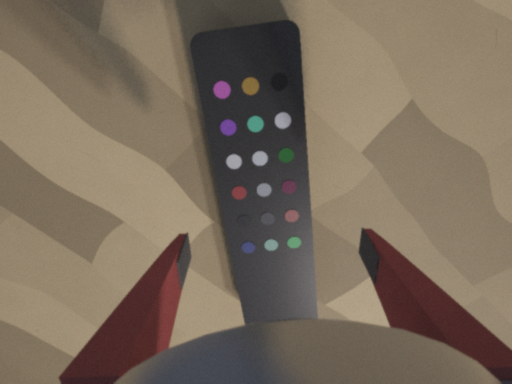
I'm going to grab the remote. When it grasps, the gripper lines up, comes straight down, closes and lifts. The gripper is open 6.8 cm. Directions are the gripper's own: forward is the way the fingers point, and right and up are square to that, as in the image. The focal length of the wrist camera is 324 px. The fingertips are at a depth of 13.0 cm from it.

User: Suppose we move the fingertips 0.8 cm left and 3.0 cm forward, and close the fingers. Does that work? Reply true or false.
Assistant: false
